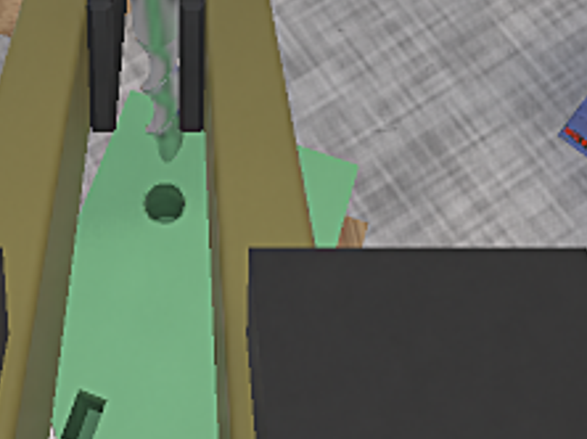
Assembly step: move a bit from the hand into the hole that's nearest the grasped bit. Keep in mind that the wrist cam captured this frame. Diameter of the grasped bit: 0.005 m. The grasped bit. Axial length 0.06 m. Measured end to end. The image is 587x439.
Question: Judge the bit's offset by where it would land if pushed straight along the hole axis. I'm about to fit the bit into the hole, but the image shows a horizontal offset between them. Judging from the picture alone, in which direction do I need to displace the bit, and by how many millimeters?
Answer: Left, 0.7 mm.

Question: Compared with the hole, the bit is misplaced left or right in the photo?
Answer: Right

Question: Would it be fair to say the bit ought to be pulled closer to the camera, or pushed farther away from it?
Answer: pulled
